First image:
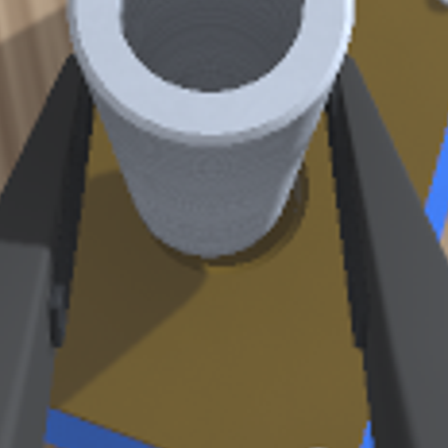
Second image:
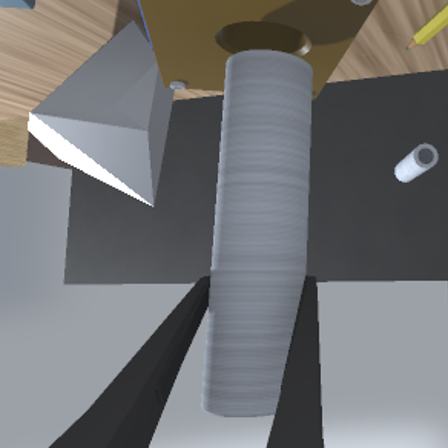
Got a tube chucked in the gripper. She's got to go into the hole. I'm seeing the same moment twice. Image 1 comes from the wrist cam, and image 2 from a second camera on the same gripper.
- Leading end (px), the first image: (209, 173)
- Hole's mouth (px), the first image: (222, 185)
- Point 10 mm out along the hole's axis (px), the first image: (221, 172)
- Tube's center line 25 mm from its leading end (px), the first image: (209, 145)
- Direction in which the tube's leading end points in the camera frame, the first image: [0.00, 0.37, 0.93]
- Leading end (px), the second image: (270, 69)
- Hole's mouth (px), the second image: (264, 42)
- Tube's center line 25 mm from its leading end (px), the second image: (266, 147)
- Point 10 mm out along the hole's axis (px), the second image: (264, 73)
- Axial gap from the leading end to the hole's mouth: 8.6 mm
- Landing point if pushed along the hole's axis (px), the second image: (270, 42)
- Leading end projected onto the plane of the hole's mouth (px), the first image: (210, 185)

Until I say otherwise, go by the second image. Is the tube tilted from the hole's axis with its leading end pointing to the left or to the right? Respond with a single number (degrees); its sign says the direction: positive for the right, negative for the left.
2.1

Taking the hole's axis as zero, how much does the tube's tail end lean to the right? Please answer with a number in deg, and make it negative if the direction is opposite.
-2.1

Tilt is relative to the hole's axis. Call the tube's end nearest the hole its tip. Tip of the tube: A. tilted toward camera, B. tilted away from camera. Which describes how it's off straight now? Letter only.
B

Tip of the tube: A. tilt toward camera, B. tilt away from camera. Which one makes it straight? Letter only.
A

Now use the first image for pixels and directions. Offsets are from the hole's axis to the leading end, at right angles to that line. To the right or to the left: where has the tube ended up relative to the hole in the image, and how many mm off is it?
To the left, 1.9 mm

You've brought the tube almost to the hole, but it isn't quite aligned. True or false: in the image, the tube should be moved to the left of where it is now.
False
